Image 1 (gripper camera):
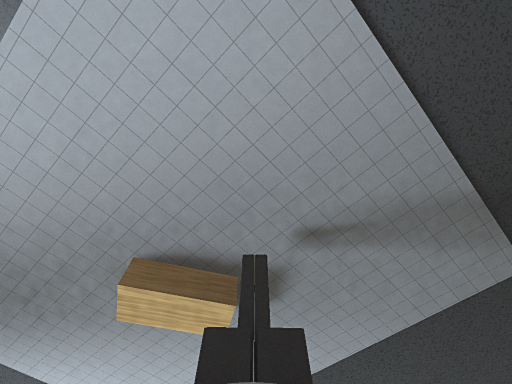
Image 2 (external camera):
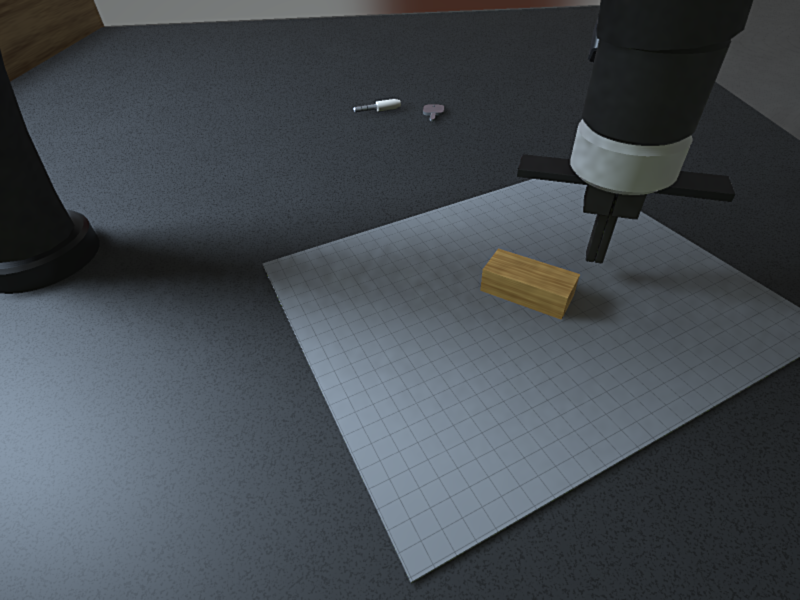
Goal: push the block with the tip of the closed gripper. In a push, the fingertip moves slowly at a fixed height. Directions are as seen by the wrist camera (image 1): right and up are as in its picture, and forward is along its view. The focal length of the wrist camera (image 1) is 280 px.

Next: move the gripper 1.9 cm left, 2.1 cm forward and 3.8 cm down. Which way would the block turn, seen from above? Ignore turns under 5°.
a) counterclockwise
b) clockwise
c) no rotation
b

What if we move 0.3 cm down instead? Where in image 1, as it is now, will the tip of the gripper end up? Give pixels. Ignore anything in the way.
[254, 269]

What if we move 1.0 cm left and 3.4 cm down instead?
[235, 331]

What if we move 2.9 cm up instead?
[254, 203]

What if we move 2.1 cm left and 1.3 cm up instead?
[211, 236]
